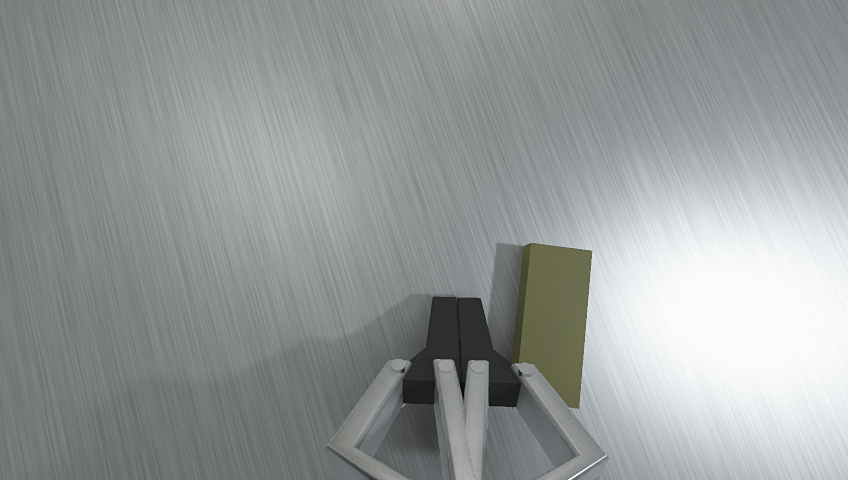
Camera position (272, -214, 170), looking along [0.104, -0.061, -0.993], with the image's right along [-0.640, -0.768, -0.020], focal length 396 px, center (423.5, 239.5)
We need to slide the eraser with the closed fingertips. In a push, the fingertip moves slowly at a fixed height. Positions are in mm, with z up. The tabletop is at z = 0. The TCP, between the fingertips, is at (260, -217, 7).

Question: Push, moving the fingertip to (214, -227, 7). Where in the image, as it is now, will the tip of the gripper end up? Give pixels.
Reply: (550, 381)

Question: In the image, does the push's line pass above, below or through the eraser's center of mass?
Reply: Below it

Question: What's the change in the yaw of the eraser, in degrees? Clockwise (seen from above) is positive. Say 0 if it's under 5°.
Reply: -37

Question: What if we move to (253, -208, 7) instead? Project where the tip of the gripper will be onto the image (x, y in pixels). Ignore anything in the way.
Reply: (451, 335)

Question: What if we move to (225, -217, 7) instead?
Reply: (512, 376)

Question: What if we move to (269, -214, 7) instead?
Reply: (436, 295)
